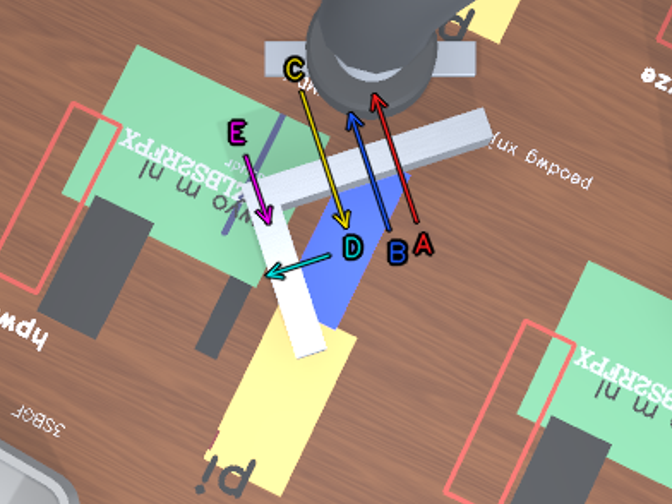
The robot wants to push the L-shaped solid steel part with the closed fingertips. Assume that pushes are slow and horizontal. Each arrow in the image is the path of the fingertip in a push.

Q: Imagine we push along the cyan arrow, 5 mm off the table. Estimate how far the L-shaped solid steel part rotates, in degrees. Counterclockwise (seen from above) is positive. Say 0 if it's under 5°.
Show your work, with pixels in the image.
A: The push goes from (328, 255) to (267, 275).
In the image, it goes mostly left.
The center of mass is at (338, 208).
The push's line passes below the center of mass.
Pushing left, below the center of mass, turns it clockwise.
Answer: -10
